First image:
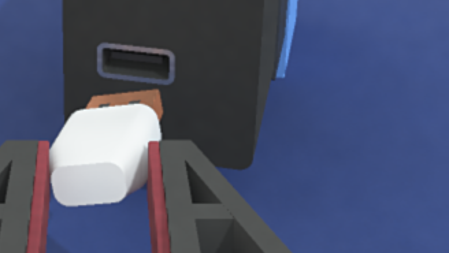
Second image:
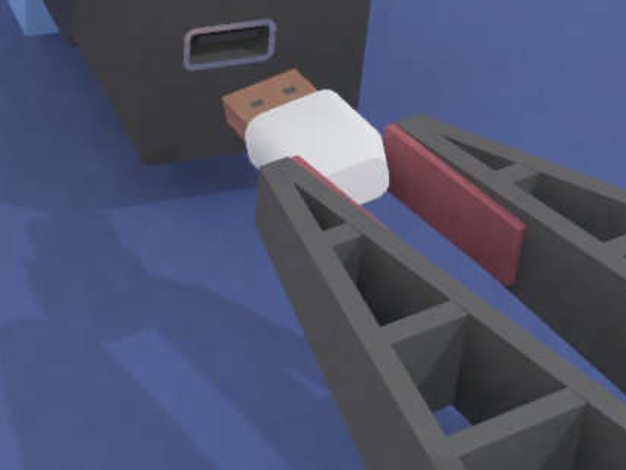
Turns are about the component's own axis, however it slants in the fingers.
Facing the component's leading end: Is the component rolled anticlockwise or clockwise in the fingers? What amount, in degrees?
Clockwise, 11°
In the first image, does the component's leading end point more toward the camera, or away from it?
Away
